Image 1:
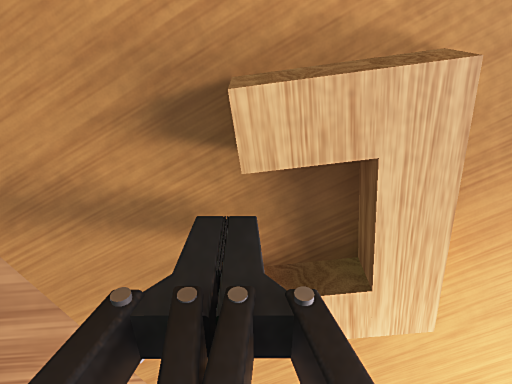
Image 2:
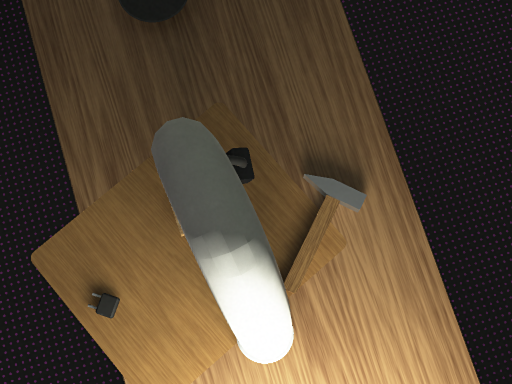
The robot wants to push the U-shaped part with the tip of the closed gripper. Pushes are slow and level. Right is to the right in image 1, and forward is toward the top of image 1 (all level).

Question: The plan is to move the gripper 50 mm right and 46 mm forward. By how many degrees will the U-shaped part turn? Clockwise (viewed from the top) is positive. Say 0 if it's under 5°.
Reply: 28
